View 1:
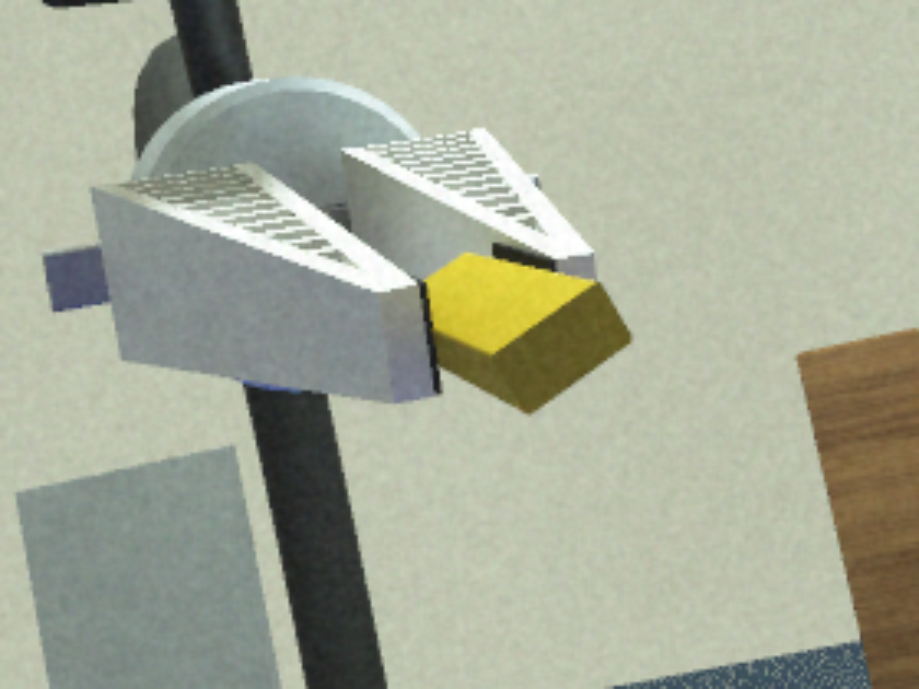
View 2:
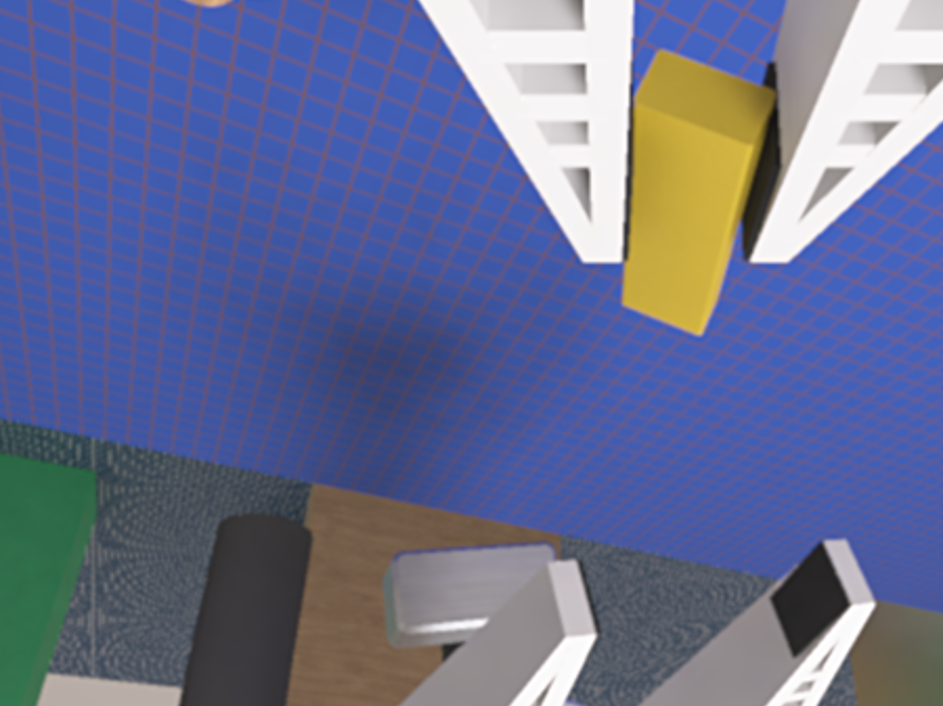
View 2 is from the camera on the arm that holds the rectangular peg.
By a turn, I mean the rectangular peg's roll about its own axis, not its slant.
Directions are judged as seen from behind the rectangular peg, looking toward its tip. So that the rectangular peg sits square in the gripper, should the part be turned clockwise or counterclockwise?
Counterclockwise
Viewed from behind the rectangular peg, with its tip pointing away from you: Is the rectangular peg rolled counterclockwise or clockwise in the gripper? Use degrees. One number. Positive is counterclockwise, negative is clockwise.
-24
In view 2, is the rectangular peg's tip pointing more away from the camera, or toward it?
Away
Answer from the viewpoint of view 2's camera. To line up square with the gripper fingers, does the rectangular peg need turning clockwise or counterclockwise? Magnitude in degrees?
24° counterclockwise
